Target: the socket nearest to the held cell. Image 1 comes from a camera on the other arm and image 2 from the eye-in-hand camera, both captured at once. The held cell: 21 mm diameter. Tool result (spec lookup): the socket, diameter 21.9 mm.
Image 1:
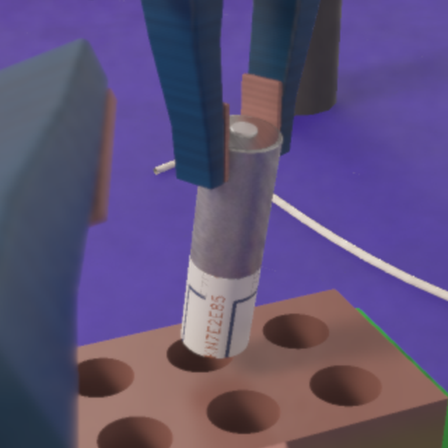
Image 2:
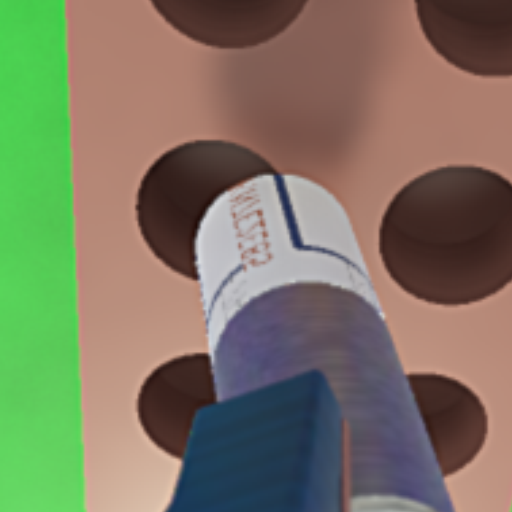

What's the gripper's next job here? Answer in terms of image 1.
Swing the held cell's tail end 7° left and 6° away from the camera, pivoting on its tip. Shift the held cell 4.6 mm left and 7.4 mm away from the camera. Then slide it straight in.
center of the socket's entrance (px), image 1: (200, 353)
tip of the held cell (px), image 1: (214, 337)
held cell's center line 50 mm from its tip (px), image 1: (234, 197)
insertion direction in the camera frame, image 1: [0.03, 0.83, 0.56]
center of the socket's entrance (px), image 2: (215, 215)
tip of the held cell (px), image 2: (275, 249)
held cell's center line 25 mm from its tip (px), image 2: (299, 344)
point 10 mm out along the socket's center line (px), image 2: (210, 251)
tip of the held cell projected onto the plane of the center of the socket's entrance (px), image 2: (277, 210)
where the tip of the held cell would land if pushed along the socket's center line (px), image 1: (215, 366)
